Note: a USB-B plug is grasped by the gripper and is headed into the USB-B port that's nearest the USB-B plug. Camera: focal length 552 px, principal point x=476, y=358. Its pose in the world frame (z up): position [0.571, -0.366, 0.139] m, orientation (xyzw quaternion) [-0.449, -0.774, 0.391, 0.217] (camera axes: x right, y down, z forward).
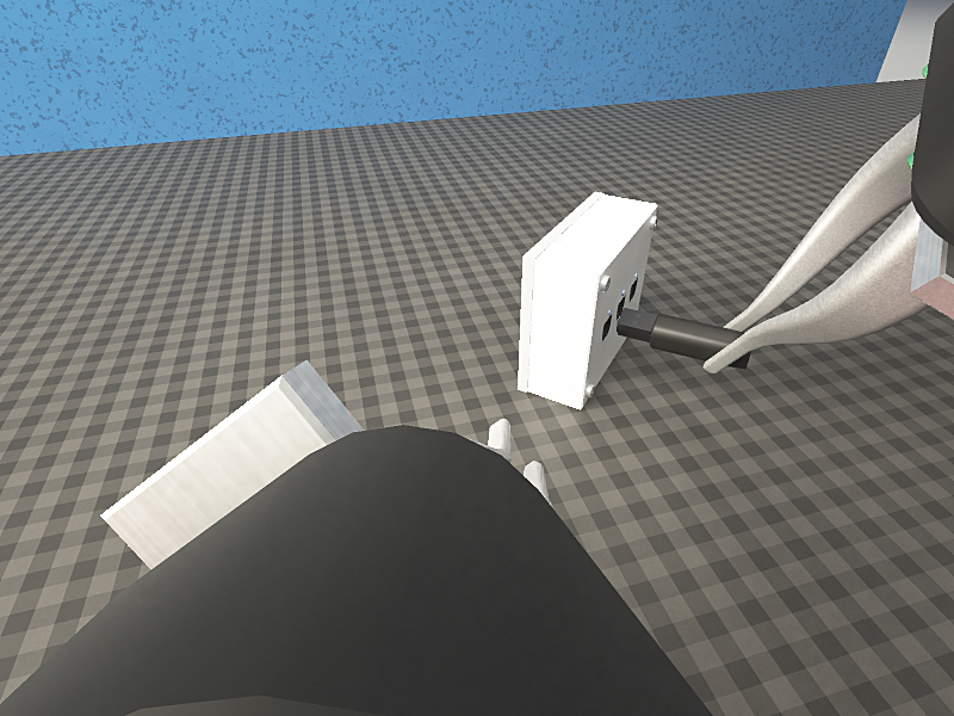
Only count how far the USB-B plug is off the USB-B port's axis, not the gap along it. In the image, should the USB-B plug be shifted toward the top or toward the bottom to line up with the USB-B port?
Toward the bottom
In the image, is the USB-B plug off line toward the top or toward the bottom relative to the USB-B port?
Toward the top
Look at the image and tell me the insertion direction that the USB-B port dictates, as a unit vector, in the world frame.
[0.00, -1.00, 0.00]
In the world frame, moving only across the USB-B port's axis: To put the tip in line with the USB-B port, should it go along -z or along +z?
-z
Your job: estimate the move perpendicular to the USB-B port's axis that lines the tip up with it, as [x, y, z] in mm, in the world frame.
[-0.3, 0.0, -4.2]
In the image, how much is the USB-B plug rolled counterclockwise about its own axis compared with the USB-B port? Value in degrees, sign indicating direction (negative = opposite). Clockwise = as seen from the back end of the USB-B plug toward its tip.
+16.3
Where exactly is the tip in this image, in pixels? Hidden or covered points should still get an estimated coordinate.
x=620, y=322
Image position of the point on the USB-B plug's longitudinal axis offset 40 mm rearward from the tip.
x=740, y=350
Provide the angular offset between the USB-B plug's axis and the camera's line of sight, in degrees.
78.7°
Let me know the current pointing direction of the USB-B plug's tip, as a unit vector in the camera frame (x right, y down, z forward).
[-0.87, -0.26, 0.41]
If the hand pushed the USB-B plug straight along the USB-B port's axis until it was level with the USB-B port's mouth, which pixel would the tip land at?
x=607, y=319
